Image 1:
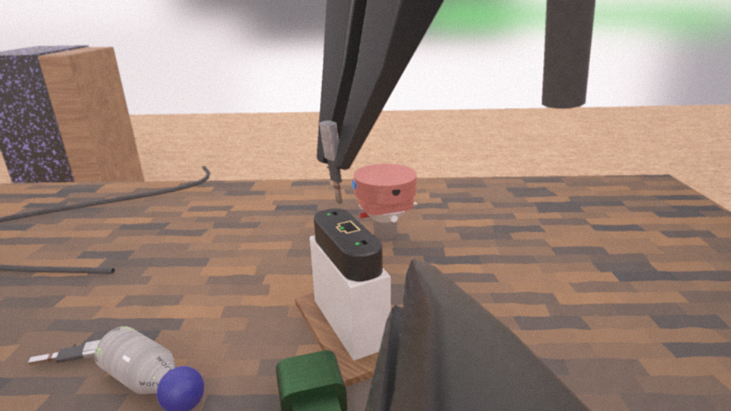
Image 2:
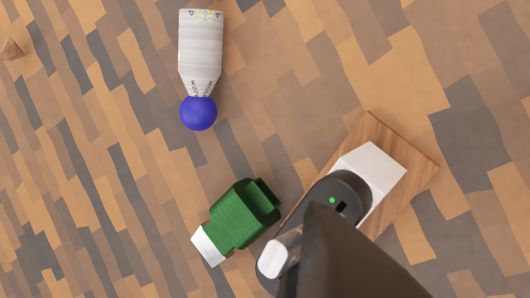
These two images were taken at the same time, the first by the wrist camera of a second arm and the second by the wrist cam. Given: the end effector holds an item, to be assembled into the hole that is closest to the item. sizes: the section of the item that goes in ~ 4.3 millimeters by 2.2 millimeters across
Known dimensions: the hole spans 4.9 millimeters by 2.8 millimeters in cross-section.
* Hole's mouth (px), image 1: [334, 213]
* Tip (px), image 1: [339, 202]
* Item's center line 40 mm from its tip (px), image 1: [330, 139]
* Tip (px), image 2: [340, 218]
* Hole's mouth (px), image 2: [340, 207]
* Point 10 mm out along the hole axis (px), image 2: [332, 214]
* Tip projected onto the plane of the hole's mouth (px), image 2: [345, 213]
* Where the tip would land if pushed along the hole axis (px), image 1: [339, 212]
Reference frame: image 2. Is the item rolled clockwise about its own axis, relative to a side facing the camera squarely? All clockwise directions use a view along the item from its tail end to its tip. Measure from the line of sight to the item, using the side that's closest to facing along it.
No
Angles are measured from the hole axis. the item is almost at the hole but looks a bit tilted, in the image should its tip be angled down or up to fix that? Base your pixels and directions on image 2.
its tip should be angled up.
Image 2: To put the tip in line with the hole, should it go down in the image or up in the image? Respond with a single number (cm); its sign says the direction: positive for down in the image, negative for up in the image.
-0.23
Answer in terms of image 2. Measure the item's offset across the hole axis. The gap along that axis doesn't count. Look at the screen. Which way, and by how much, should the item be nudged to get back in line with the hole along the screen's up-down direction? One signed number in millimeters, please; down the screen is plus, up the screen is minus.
-2.3 mm
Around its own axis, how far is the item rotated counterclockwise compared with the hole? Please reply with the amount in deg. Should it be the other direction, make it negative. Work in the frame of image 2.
9
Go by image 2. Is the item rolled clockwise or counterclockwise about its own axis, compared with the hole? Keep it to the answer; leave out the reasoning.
Counterclockwise
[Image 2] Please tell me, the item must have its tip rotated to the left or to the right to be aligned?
To the left.
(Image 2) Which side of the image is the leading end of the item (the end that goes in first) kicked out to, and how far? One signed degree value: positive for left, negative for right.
-4°
